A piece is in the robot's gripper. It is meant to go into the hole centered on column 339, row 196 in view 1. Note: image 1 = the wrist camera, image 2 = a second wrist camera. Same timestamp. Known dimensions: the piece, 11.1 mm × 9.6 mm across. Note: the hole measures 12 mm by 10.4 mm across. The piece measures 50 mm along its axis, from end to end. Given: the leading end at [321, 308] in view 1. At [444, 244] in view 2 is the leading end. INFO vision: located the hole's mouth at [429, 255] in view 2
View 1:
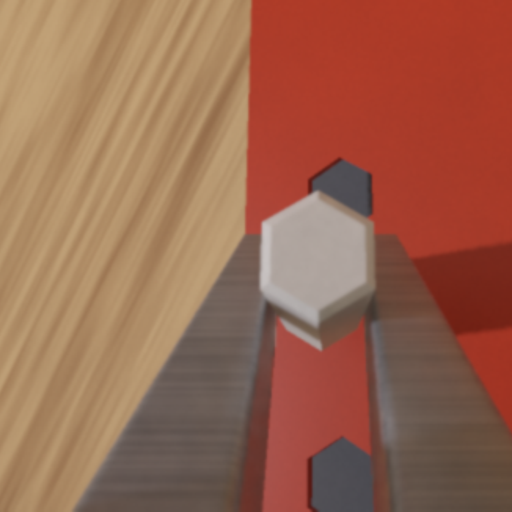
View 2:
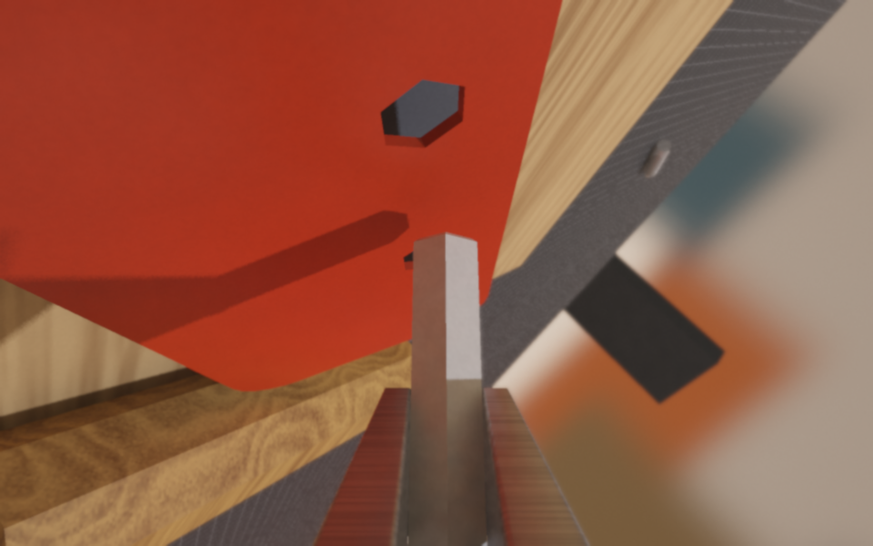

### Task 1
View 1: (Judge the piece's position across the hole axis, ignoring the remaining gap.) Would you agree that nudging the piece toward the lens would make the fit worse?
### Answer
Yes
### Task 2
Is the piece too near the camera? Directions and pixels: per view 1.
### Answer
Yes
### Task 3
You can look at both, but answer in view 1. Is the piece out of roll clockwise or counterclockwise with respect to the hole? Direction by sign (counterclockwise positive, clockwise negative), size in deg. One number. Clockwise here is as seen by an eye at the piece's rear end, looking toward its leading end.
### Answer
0
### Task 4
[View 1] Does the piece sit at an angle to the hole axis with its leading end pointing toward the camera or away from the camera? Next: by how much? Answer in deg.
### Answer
Away, 19°
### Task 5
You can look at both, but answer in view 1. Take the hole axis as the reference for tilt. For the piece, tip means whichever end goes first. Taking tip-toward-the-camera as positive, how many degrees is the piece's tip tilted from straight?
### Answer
-19 degrees
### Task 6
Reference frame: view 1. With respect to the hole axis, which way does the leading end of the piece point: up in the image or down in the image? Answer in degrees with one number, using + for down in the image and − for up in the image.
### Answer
8
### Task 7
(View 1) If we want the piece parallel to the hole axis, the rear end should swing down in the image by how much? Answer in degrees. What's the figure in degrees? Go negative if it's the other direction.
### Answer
8
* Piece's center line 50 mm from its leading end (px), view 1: [317, 254]
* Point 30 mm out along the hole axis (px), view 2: [492, 404]
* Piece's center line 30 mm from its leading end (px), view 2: [446, 447]
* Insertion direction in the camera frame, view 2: [-0.36, -0.86, 0.37]
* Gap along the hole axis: 7 mm
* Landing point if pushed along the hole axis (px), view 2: [430, 210]
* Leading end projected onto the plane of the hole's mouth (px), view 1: [338, 311]
